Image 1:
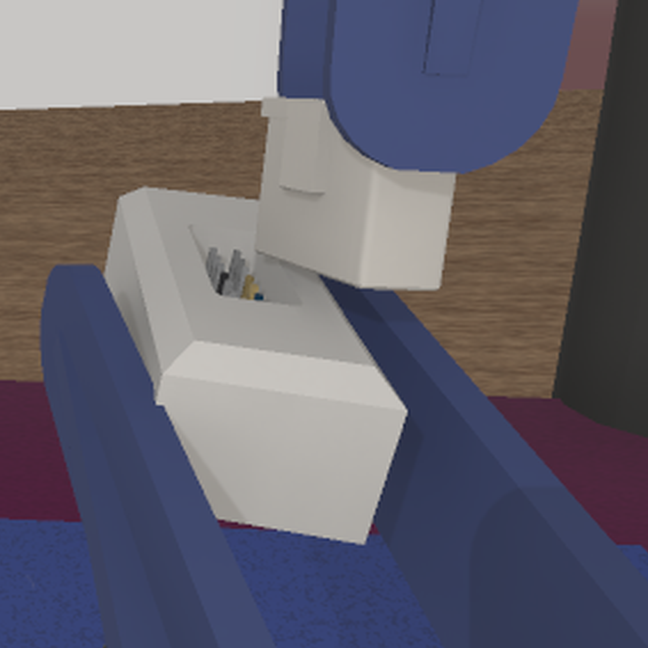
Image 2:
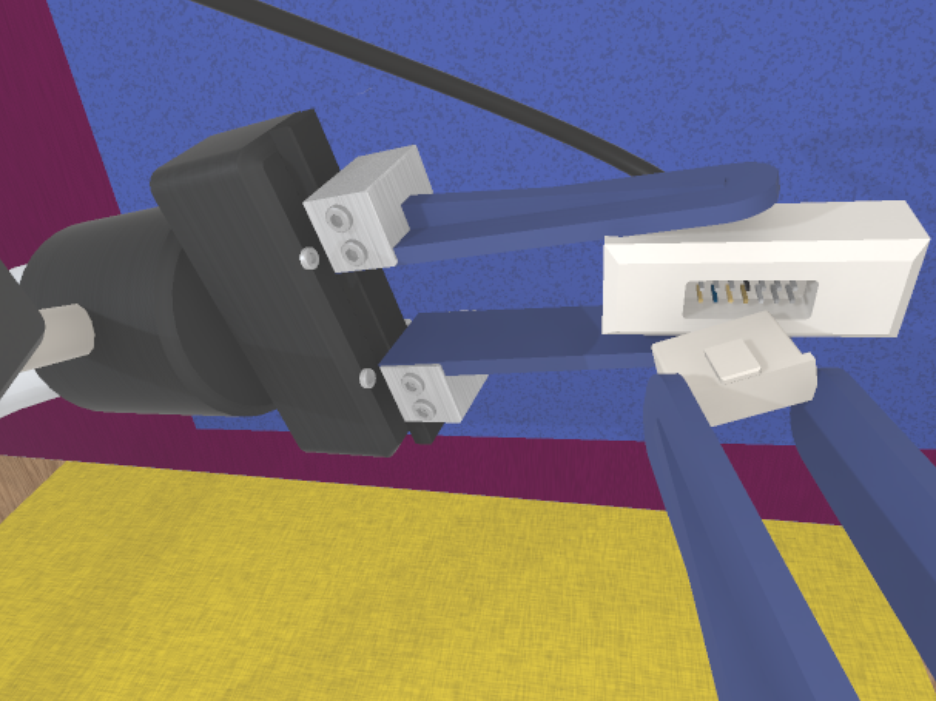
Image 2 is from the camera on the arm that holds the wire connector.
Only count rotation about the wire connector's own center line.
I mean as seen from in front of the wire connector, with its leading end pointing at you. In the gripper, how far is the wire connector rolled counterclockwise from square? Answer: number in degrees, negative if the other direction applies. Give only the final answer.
-18
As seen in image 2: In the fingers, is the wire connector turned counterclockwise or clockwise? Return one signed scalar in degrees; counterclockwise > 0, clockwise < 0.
18
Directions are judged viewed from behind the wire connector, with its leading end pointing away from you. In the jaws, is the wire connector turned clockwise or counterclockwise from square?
Counterclockwise
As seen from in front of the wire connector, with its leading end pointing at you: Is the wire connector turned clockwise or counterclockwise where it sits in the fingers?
Clockwise
